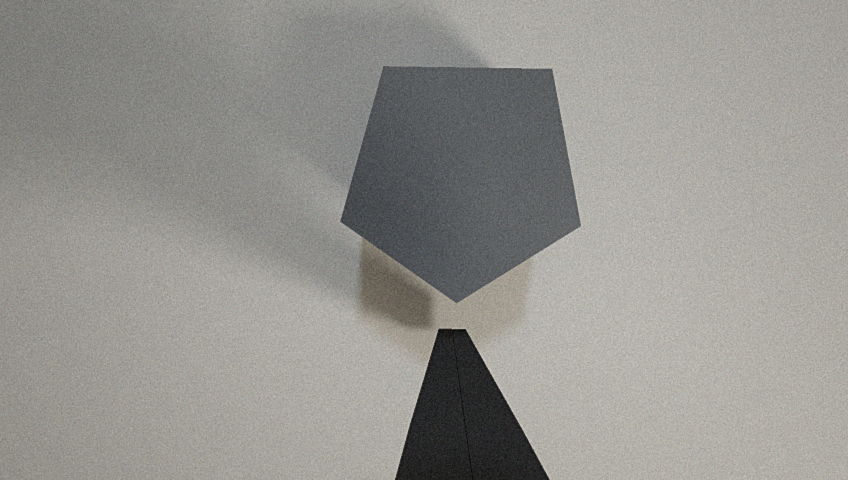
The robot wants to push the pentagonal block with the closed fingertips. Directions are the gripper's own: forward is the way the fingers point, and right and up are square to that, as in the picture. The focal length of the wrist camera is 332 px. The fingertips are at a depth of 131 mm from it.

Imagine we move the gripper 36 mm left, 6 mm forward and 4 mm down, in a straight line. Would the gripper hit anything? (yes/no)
no

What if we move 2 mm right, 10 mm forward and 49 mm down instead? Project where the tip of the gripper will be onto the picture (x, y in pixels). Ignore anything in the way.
[449, 425]
